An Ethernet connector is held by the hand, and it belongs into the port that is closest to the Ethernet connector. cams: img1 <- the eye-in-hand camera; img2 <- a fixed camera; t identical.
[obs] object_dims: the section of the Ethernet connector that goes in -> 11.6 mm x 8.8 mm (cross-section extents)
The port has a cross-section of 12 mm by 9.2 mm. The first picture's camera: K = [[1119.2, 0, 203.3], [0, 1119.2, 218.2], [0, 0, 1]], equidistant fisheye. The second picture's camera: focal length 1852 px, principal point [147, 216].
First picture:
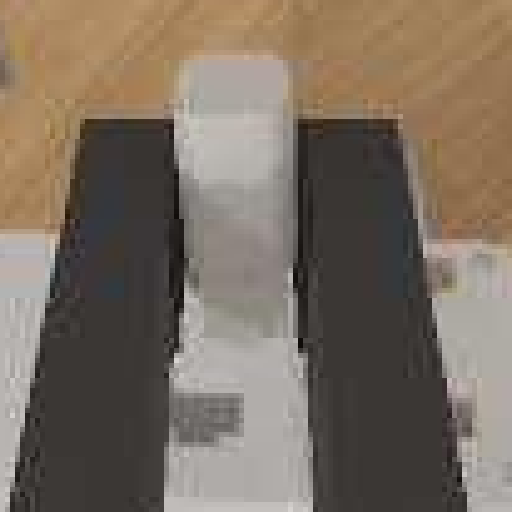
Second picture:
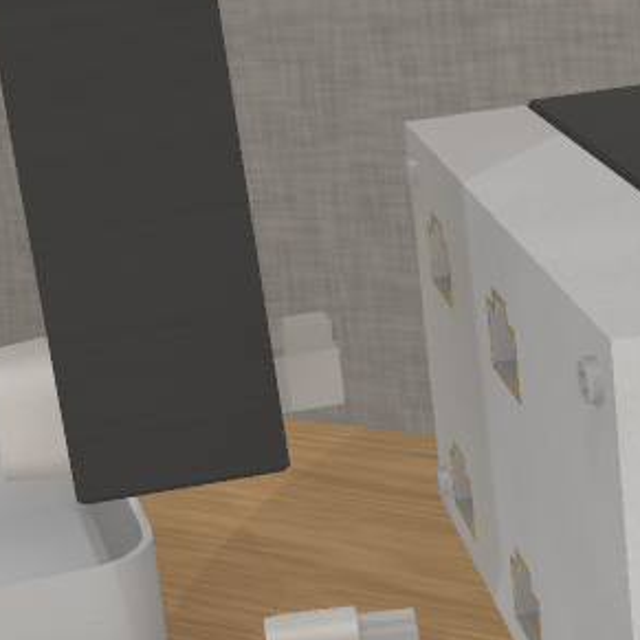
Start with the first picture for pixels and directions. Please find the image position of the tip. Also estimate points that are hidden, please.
[246, 323]
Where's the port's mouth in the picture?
[197, 413]
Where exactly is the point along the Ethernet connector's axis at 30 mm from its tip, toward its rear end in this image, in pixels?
[236, 148]
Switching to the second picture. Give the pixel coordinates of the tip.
[334, 361]
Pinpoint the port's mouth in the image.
[503, 349]
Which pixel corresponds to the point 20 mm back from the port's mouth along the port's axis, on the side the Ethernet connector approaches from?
[327, 374]
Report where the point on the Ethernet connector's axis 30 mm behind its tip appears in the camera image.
[79, 402]
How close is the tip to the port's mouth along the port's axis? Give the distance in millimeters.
18 mm
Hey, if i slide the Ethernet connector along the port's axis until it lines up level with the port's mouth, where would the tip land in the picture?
[489, 339]
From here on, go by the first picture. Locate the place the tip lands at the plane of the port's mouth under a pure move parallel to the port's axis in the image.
[246, 409]
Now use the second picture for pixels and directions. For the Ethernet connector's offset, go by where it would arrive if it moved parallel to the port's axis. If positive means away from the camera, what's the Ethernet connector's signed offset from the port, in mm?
+7 mm
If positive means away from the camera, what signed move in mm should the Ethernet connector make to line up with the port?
-7 mm
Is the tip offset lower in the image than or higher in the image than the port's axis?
Higher
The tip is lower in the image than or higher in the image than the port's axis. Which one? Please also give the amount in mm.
Higher, 1 mm
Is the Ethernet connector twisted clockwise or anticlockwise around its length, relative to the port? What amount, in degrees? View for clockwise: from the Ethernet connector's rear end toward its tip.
Anticlockwise, 2°
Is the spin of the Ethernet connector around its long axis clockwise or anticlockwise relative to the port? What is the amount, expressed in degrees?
Anticlockwise, 2°
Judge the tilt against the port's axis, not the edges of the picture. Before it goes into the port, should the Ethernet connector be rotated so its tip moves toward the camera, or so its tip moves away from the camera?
It should be rotated so its tip moves toward the camera.
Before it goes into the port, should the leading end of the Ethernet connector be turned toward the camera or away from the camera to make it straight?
toward
